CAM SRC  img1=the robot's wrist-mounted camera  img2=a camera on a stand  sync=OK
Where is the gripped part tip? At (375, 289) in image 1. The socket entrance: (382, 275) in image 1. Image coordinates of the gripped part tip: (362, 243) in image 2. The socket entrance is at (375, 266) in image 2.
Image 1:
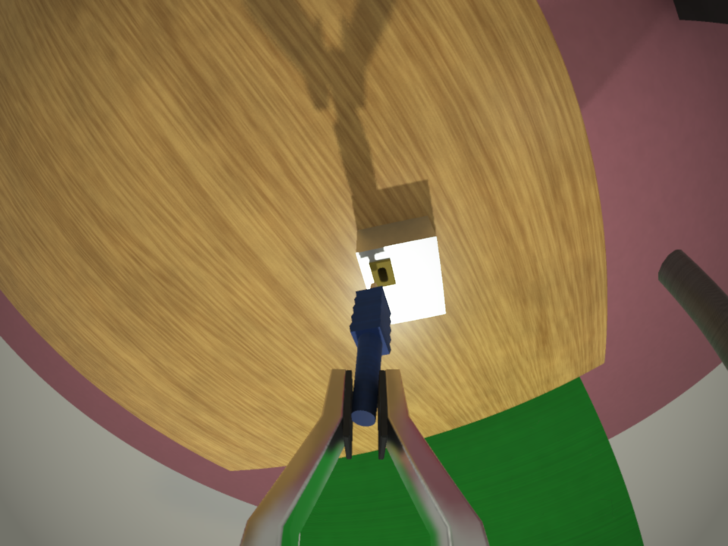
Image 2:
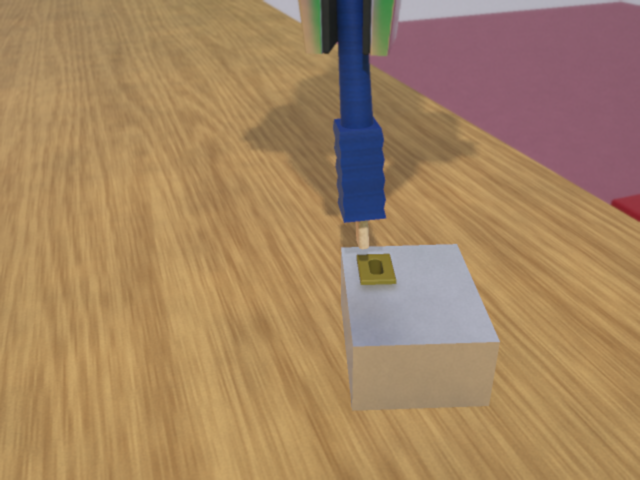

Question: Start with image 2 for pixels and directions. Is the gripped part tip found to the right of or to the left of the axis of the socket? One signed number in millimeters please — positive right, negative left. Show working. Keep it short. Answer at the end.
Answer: Tip at (362, 243), socket at (375, 266)
Gap along the axis ≈ 10.1 mm
Pushed straight in, it lands at (362, 268)
Its miss has a component of 13.7 px left
Scale that way ≈ 2.81 px/mm
Offset = 13.7 / 2.81 = 4.9 mm
Answer: -4.9
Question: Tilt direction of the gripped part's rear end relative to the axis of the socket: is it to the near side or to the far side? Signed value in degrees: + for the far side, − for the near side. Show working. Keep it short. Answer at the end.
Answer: If it were straight, the gripped part would be seen about 59° from end-on
It's seen about 64° from end-on
Its rear end leans 64 - 59 = 5° to the far side, so its tip points to the near side
Answer: 5
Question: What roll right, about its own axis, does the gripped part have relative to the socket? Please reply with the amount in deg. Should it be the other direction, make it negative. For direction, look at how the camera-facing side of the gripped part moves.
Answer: 3
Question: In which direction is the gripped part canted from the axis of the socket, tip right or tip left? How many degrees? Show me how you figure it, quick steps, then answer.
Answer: Tip at (362, 243)
50 mm back along its center line: (355, 100)
If it were straight, that would be at (366, 103)
The difference has a component of 10.6 px left
At about 3.24 px/mm, that's 10.6 / 3.24 = 3.3 mm
Its rear end leans asin(3.3 / 50) = 4° that way, so its tip points right
Answer: 4° right
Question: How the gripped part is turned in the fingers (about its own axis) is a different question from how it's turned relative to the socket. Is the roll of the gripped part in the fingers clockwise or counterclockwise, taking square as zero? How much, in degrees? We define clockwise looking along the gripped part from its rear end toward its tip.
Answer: 17° counterclockwise
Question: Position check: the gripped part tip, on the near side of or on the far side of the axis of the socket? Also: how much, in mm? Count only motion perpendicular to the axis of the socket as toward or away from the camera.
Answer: 1.5 mm to the near side
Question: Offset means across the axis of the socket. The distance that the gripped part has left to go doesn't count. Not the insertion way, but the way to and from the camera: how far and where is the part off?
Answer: 1.5 mm too close to the camera
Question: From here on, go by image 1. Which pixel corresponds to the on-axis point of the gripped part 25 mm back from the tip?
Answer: (372, 318)
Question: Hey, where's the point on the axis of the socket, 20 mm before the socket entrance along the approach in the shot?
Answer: (384, 297)
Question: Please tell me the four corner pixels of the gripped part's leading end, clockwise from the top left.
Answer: (370, 283), (376, 282), (380, 294), (374, 295)
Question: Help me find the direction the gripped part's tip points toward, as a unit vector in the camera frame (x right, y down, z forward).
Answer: [0.08, -0.51, 0.85]
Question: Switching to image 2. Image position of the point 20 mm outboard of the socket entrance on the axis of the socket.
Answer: (377, 217)
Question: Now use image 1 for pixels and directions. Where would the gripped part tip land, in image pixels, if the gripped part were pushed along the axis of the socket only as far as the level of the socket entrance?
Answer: (374, 278)
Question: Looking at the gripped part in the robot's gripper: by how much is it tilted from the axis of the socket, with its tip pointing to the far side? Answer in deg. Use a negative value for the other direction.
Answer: 5
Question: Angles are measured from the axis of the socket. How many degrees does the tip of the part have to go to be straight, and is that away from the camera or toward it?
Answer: 5°, toward the camera
